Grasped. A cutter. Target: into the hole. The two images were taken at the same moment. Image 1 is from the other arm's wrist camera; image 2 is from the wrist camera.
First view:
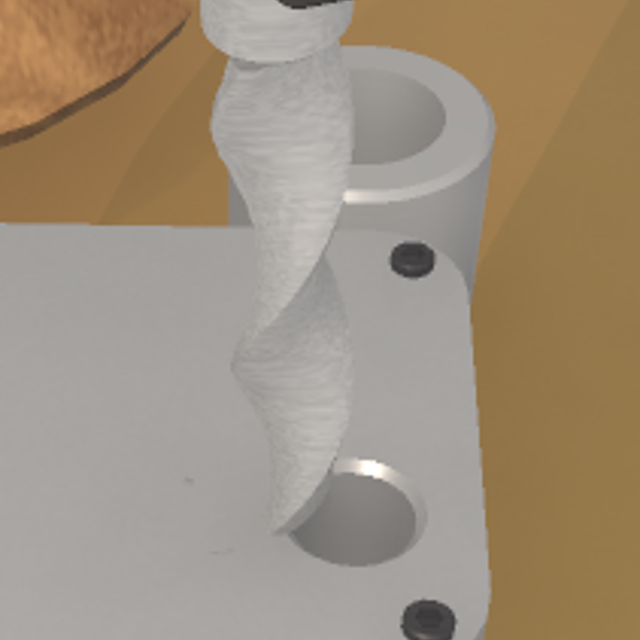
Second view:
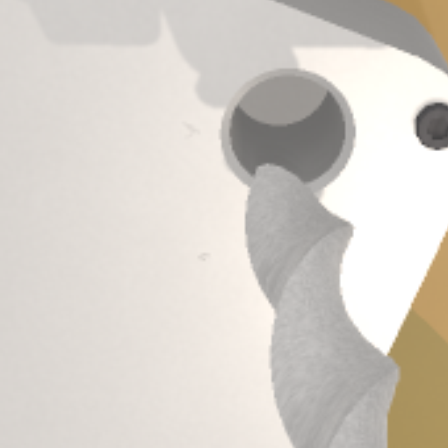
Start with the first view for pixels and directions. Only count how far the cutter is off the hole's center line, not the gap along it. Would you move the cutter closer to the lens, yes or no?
No
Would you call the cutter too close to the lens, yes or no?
Yes
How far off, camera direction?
2 mm too close to the camera.
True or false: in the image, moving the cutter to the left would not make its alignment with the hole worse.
False
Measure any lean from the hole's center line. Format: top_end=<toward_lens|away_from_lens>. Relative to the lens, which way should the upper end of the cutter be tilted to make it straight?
top_end=away_from_lens
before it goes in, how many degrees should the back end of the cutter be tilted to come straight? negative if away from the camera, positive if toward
-6°
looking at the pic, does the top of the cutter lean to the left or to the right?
left
